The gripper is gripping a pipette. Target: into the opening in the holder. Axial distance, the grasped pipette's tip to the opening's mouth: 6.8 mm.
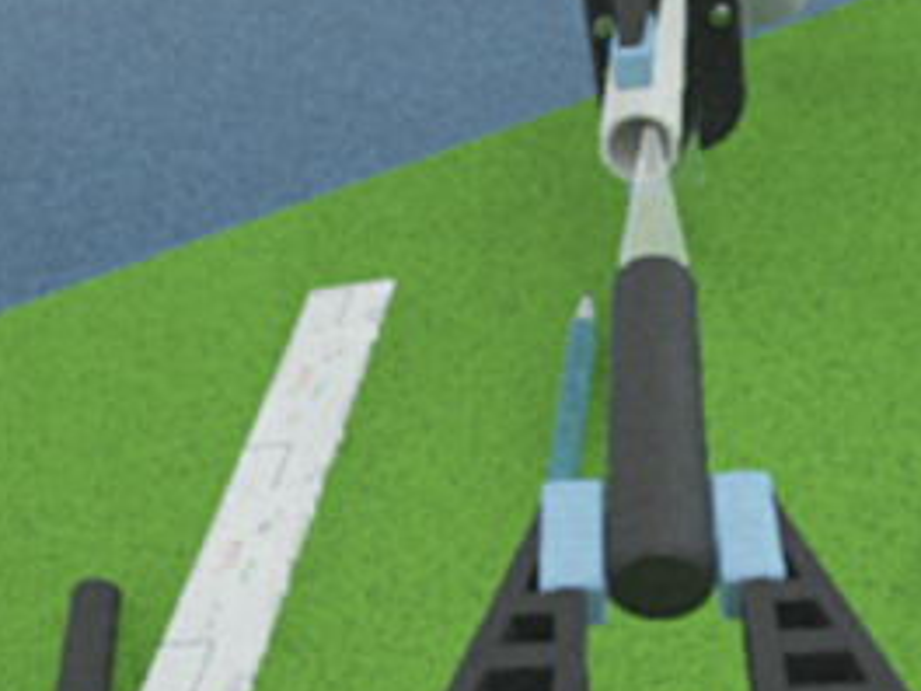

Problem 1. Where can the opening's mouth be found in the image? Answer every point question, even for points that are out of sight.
(639, 147)
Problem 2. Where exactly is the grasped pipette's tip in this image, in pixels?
(650, 132)
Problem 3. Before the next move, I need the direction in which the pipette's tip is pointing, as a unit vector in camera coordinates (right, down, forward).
[-0.01, -0.65, 0.76]
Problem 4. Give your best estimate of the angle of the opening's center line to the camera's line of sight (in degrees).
26
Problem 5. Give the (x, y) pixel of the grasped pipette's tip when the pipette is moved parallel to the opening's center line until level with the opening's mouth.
(651, 116)
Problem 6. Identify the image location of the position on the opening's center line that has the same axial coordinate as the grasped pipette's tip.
(638, 163)
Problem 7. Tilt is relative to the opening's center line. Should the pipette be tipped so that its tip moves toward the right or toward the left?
Its tip should move toward the right.
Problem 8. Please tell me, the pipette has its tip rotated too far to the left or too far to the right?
Too far to the left.
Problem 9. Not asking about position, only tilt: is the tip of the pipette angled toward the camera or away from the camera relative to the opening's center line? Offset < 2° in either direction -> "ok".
ok
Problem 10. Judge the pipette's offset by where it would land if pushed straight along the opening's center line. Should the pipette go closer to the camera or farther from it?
Farther
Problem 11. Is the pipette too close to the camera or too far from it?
Too close
